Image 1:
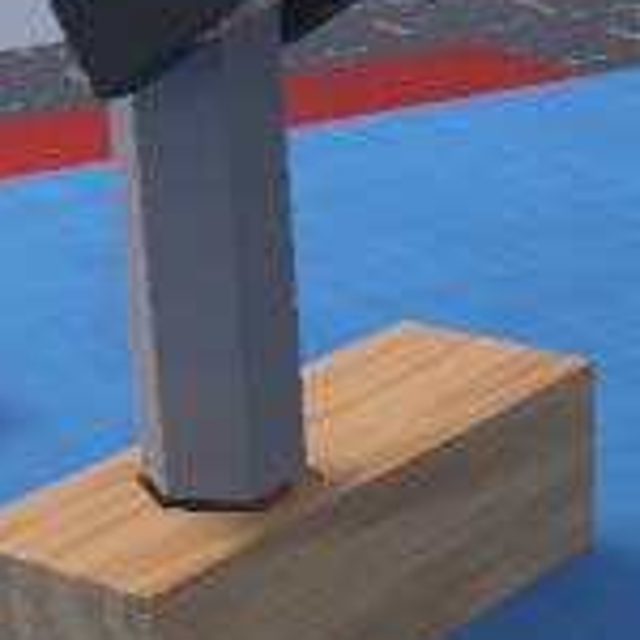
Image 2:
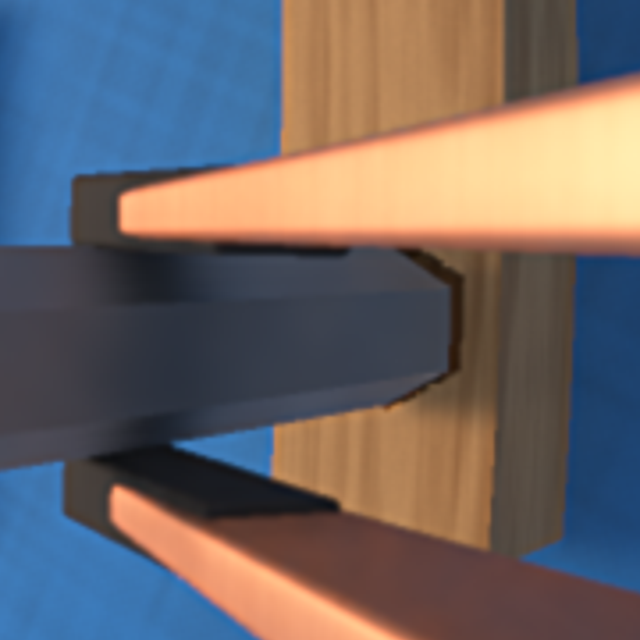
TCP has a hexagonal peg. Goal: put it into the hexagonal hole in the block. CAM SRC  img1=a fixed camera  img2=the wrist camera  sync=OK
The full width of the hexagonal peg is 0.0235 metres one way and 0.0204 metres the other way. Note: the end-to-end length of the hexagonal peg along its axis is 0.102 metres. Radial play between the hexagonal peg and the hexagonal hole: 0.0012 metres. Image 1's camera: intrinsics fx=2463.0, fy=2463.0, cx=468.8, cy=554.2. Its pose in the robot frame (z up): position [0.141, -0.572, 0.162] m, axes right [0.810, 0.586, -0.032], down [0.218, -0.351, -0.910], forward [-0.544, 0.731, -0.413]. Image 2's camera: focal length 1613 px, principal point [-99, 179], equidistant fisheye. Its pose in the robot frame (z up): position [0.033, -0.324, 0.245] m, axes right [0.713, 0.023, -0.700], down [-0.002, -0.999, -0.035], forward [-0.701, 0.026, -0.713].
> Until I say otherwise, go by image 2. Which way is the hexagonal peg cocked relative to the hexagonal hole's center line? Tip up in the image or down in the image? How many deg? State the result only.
0°
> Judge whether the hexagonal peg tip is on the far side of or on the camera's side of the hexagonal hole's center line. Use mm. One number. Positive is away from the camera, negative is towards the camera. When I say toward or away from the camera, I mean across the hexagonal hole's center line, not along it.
0
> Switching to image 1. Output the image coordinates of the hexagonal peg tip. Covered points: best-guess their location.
[224, 471]
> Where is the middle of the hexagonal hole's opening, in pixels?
[229, 477]
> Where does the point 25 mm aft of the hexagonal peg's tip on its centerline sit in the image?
[211, 300]
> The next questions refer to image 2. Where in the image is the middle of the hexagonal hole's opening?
[391, 320]
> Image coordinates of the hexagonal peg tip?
[387, 326]
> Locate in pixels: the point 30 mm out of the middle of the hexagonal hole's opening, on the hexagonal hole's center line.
[288, 328]
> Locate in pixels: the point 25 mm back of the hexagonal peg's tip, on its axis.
[302, 334]
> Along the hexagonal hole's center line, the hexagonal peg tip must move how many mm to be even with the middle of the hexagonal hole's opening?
1 mm
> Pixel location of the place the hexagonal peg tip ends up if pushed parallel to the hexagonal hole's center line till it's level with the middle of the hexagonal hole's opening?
[390, 325]
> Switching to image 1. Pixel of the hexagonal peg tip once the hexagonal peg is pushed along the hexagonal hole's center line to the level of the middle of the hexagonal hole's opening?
[225, 479]
